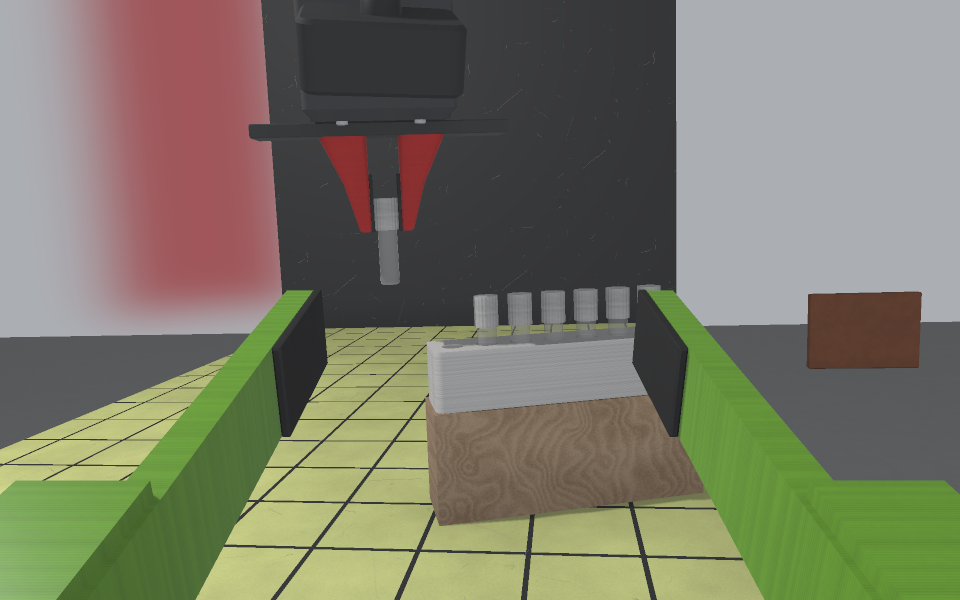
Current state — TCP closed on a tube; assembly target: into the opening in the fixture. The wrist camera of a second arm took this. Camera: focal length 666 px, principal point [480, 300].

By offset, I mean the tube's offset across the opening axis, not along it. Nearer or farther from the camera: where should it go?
nearer
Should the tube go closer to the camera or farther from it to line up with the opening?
Closer
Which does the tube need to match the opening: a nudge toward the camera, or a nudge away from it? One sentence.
It needs a nudge toward the camera.
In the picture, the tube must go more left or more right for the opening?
More right
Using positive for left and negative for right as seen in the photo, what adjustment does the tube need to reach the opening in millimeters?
-28.0 mm
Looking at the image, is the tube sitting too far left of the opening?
Yes
